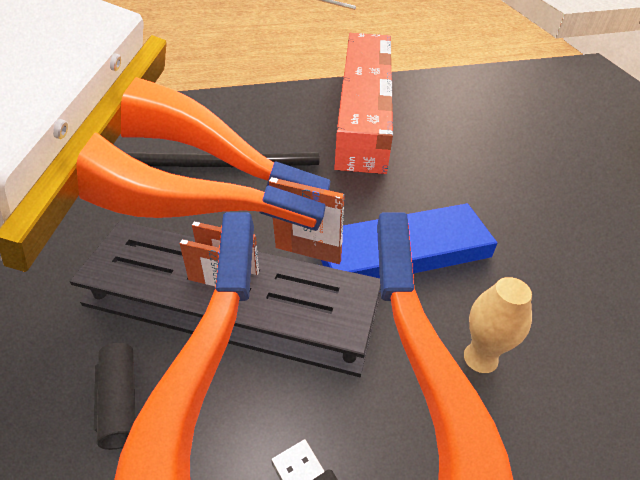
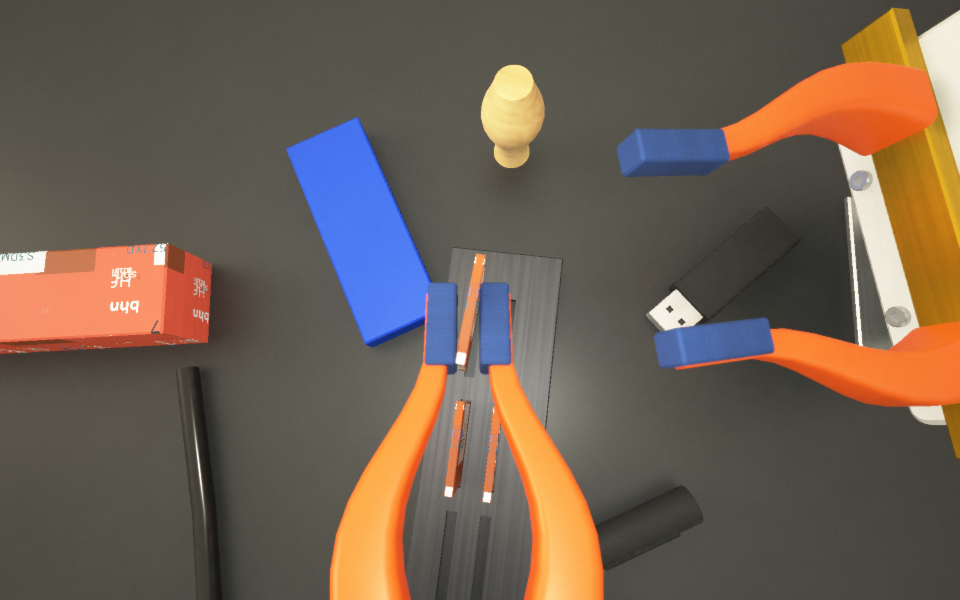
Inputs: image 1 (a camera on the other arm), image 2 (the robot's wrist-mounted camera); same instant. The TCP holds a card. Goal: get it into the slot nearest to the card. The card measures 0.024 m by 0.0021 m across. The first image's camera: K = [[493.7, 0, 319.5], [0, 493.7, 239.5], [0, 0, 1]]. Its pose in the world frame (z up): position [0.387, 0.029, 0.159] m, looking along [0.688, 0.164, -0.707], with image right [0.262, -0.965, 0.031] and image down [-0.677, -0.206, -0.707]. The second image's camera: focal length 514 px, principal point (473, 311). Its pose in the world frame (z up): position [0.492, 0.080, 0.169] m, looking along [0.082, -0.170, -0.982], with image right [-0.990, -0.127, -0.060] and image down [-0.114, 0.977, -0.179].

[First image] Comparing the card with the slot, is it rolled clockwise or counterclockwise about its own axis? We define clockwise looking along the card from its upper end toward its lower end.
clockwise
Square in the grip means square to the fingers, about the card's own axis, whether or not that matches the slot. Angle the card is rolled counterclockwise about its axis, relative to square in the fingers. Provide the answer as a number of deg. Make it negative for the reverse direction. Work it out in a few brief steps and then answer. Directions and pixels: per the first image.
Across its lower end, its midline runs from (276, 246) to (340, 262)
Square in the fingers, that would run from (275, 250) to (341, 258)
So it's rolled about 11° clockwise
Answer: -11
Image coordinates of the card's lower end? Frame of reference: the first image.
(308, 254)
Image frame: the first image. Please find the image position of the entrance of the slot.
(306, 283)
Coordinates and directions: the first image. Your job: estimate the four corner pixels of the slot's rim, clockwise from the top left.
(276, 273), (339, 287), (337, 293), (274, 279)
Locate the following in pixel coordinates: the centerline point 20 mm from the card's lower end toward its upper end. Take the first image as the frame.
(306, 214)
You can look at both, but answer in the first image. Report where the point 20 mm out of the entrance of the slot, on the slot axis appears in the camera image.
(307, 246)
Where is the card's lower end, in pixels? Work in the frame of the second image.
(471, 327)
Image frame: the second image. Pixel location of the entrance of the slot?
(474, 336)
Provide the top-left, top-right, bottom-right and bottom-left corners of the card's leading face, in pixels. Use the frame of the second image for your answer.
(475, 283), (483, 285), (466, 371), (458, 370)
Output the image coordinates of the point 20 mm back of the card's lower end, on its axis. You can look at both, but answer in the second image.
(470, 316)
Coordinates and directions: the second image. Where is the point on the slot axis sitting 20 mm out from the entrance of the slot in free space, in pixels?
(470, 326)
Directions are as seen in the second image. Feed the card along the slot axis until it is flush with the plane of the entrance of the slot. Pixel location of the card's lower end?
(474, 335)
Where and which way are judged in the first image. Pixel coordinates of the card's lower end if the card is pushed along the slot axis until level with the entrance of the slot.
(307, 283)
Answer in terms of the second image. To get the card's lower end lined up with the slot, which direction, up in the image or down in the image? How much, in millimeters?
down, 0.3 mm
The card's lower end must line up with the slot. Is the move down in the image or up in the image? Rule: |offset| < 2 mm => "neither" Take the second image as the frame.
neither
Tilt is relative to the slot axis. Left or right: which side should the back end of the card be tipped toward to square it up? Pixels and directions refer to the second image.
Left
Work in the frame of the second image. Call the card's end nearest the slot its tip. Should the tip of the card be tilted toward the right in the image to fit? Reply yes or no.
yes
